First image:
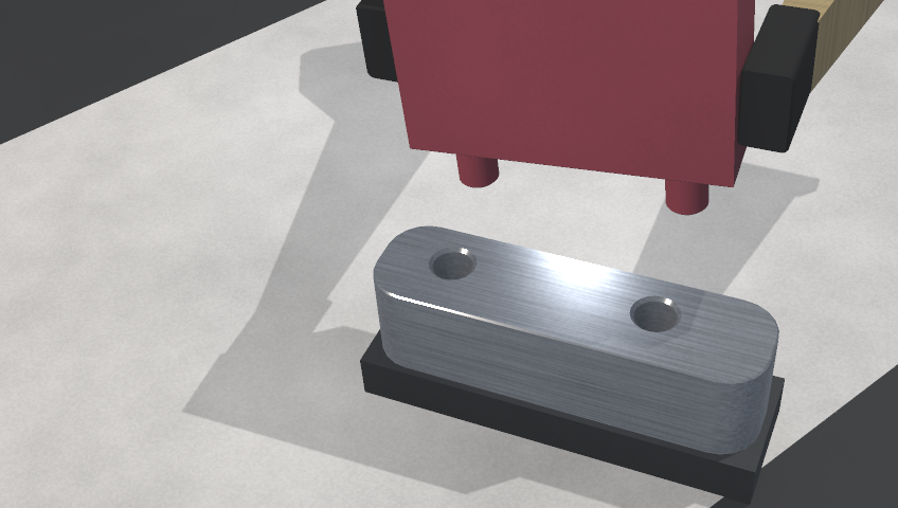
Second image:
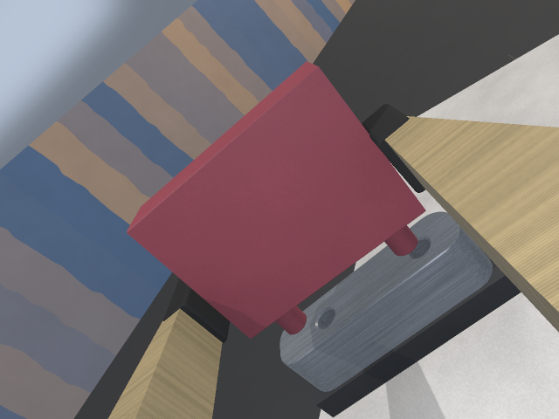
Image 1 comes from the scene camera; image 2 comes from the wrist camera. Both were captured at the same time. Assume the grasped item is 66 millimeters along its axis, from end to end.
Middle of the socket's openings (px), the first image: (551, 287)
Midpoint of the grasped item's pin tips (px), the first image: (580, 190)
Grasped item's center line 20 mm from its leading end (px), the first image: (574, 113)
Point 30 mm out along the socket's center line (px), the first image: (550, 180)
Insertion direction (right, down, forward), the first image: [0.06, 0.74, 0.67]
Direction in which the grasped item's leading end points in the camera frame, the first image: [0.13, 0.76, 0.64]
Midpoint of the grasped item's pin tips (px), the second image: (350, 287)
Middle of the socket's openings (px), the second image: (369, 284)
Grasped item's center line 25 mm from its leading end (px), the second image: (305, 239)
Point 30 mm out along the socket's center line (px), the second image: (318, 236)
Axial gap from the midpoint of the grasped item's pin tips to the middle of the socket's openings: 16 mm
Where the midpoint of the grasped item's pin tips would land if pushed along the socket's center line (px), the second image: (378, 312)
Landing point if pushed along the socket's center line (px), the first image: (579, 243)

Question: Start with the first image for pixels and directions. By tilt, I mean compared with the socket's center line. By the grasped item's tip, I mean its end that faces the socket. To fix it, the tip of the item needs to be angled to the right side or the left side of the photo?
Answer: It needs to be angled to the left side.

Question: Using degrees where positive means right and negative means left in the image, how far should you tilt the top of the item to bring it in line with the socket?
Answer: 4°

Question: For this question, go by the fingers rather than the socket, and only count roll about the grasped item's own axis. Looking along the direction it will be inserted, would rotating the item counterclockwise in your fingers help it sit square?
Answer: No

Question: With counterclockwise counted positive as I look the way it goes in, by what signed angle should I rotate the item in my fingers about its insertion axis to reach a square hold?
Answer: -3°

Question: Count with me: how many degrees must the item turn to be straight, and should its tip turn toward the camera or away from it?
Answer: 2 degrees, away from the camera.

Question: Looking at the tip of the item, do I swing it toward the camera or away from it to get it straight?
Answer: Away

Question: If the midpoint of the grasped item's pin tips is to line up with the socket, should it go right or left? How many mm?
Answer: 6 mm left

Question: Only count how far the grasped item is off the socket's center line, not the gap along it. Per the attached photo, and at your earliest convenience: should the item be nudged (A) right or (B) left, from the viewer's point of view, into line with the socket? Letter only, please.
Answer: B

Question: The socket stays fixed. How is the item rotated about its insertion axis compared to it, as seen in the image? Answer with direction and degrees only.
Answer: counterclockwise 3 degrees

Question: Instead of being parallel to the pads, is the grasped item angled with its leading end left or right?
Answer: Right

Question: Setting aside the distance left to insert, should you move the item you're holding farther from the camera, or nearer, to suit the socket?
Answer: Nearer

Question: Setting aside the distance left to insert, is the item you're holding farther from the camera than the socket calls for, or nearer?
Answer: Farther

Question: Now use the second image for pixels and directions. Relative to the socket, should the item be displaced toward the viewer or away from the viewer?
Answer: Away from the viewer

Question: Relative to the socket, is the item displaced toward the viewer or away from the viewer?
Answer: Toward the viewer

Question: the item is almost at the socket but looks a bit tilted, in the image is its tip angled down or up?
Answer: its tip is angled down.

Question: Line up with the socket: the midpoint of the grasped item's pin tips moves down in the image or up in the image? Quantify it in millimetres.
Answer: 6 mm up
